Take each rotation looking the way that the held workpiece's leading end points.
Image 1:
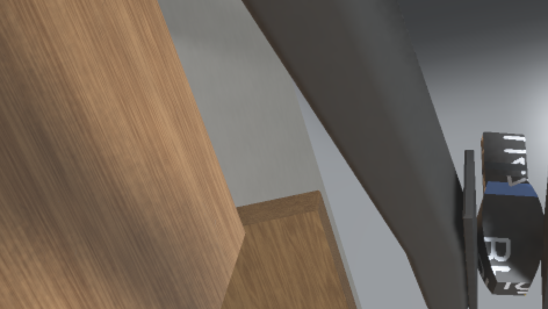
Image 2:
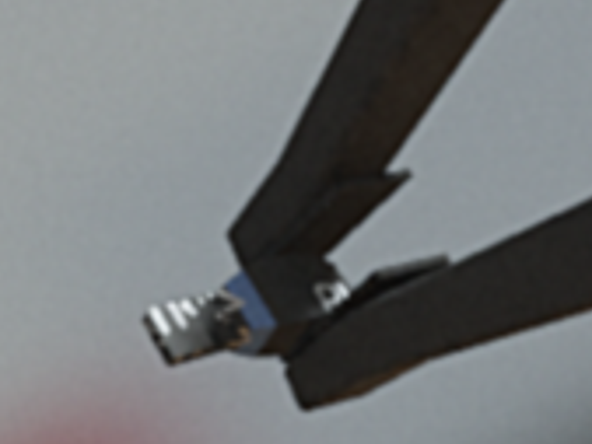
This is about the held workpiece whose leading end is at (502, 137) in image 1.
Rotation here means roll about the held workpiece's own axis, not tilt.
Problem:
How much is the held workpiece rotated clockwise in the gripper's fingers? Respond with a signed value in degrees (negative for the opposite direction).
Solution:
10
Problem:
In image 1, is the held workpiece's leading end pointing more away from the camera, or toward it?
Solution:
away
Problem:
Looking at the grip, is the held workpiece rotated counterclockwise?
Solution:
no
